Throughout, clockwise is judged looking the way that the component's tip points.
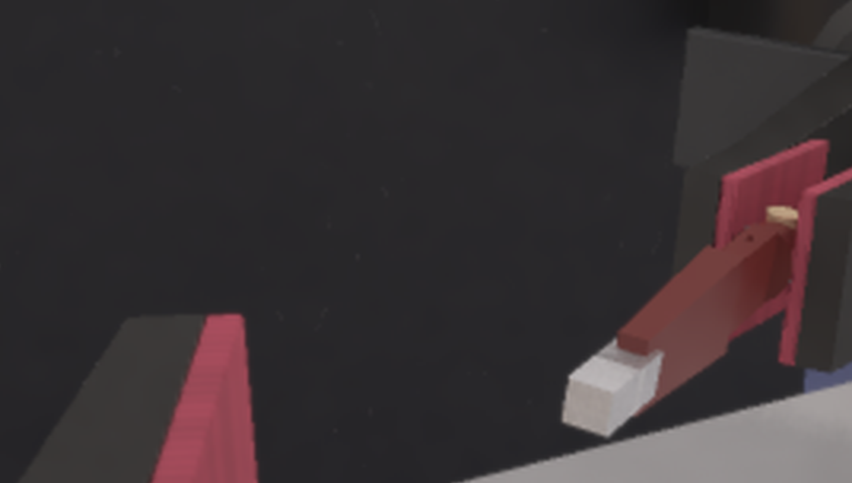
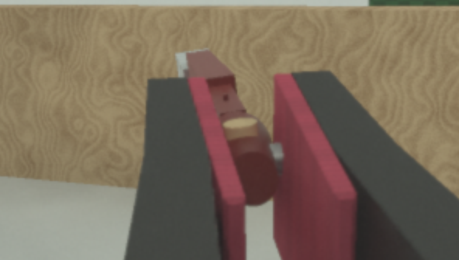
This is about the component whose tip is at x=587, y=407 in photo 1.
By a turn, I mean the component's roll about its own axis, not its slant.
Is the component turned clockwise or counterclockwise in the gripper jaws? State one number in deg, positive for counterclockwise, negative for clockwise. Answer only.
6.2
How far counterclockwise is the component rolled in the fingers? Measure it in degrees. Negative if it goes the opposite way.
6.2
